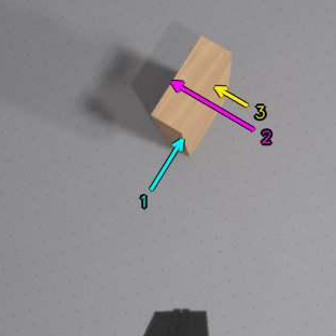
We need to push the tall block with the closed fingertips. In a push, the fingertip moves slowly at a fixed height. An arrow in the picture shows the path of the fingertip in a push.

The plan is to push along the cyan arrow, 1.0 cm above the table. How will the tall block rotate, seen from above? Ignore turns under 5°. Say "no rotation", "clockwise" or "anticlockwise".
no rotation
